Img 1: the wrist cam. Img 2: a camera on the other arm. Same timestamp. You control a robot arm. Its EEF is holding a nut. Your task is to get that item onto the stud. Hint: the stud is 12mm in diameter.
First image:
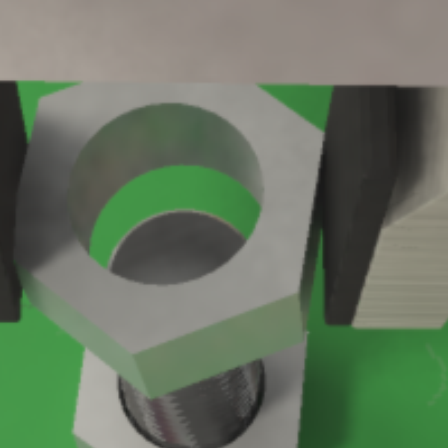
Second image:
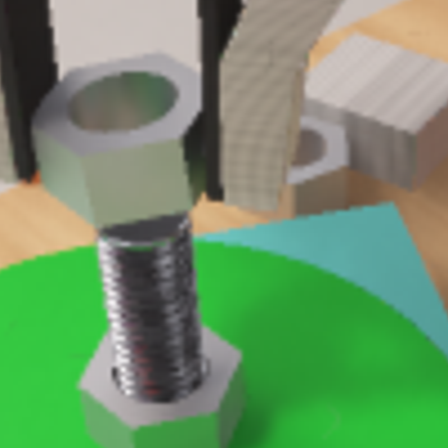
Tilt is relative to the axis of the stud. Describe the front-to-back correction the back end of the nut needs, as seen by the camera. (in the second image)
Leaning toward the camera

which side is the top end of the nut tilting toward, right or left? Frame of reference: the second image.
left

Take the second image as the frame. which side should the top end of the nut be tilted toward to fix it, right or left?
right

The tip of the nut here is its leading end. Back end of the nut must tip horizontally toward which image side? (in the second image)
Right
